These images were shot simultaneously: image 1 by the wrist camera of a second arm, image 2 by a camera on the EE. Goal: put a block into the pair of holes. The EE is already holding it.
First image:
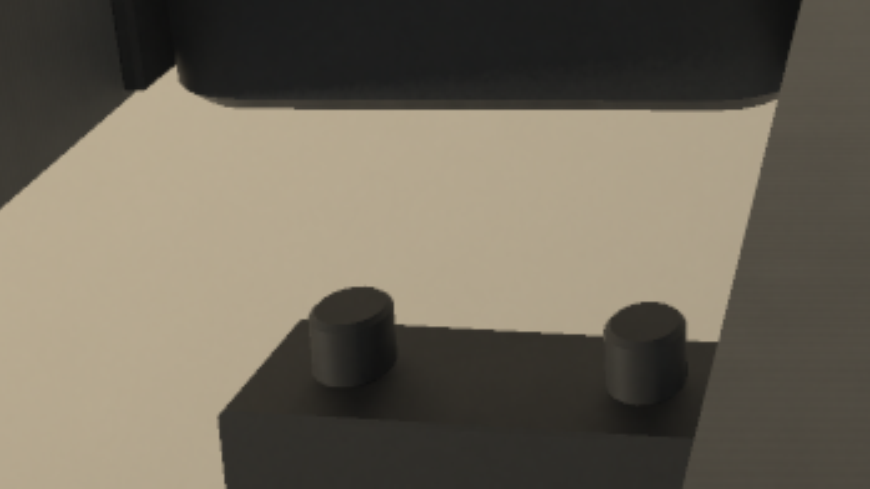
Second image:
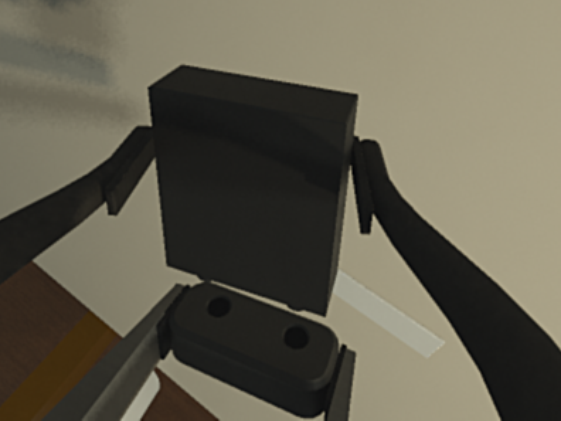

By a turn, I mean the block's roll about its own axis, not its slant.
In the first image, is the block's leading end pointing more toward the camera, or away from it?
Toward
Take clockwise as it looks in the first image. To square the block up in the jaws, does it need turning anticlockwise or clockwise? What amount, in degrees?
Clockwise, 14 degrees
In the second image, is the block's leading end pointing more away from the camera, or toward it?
Away
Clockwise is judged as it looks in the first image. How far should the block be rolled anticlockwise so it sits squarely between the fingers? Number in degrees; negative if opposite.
-14
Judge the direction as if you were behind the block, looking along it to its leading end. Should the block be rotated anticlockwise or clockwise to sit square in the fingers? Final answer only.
Anticlockwise
